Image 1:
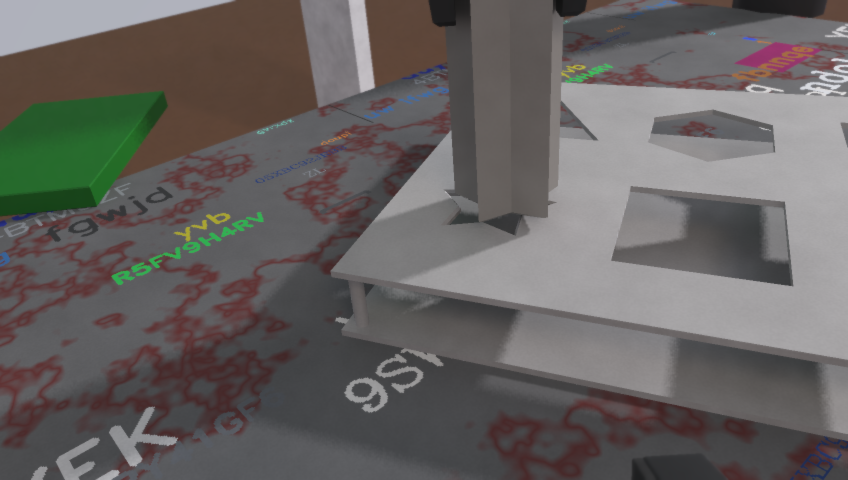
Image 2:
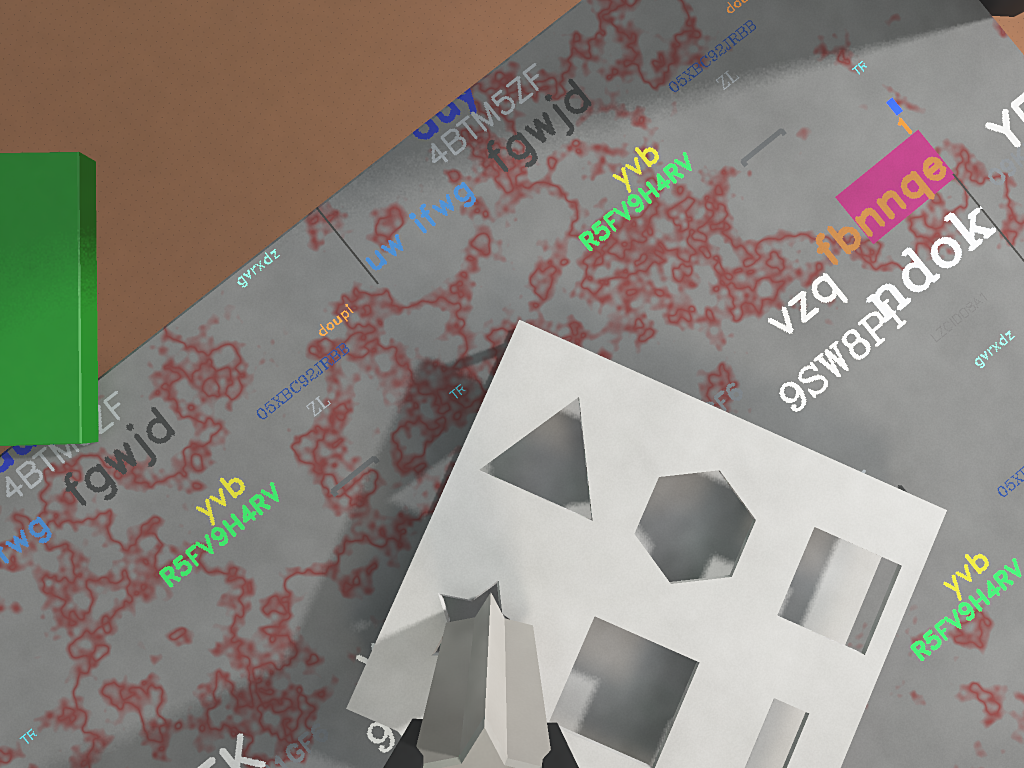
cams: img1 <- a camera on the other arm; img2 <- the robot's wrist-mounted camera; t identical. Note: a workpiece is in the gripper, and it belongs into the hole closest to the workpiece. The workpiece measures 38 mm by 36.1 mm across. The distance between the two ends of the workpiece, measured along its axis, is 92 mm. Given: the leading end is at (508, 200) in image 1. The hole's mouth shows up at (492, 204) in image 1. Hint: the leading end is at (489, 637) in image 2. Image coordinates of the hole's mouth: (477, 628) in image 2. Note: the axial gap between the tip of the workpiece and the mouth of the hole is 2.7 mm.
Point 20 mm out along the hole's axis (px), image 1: (491, 155)
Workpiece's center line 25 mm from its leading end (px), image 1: (507, 136)
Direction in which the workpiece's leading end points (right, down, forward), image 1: [0.08, 0.85, 0.53]
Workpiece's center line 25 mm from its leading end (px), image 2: (487, 665)
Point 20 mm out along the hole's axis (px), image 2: (475, 650)
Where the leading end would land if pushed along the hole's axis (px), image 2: (489, 634)
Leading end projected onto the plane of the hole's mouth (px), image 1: (508, 206)

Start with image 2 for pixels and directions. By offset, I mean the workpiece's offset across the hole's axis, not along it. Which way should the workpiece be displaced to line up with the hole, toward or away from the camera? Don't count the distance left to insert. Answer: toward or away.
toward

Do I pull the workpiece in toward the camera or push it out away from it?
Pull it in toward the camera, 2.2 mm.

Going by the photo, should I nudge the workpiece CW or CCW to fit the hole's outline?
Nudge it 21.6° CW.

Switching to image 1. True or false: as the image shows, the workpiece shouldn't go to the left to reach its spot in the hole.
False

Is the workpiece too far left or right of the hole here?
right
